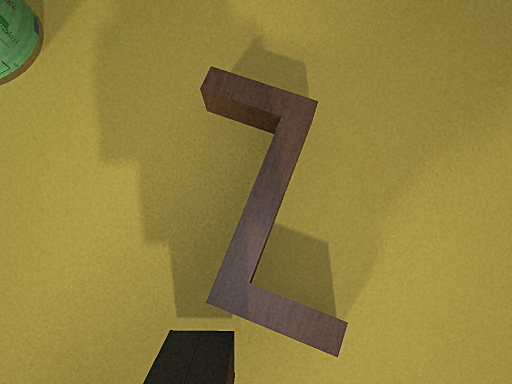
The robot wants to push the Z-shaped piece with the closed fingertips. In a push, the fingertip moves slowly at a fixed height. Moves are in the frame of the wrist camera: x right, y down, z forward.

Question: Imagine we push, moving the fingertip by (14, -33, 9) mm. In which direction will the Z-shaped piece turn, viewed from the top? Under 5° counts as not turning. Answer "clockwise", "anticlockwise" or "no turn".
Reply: no turn

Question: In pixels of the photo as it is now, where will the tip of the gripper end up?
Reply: (235, 273)

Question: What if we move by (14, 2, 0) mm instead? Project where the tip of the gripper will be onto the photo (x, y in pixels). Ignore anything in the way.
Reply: (234, 358)
